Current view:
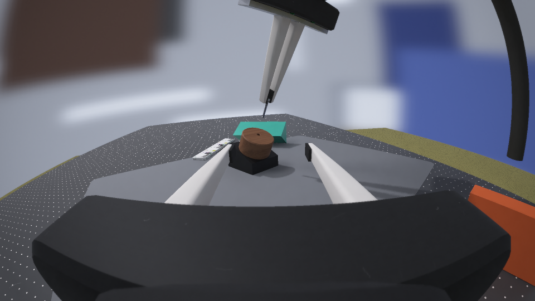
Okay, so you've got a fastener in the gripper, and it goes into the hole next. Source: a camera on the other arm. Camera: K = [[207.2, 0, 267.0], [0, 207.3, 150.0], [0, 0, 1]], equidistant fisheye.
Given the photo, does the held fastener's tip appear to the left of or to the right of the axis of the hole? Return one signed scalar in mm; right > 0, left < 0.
0

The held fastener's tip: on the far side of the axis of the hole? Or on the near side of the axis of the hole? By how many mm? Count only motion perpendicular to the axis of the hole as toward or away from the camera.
Hard to tell from this view: probably between 5 mm to the near side and 7 mm to the far side. A closer look or another angle would help.
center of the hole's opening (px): [258, 134]
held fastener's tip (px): [262, 117]
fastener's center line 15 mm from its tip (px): [266, 106]
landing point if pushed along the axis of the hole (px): [258, 134]
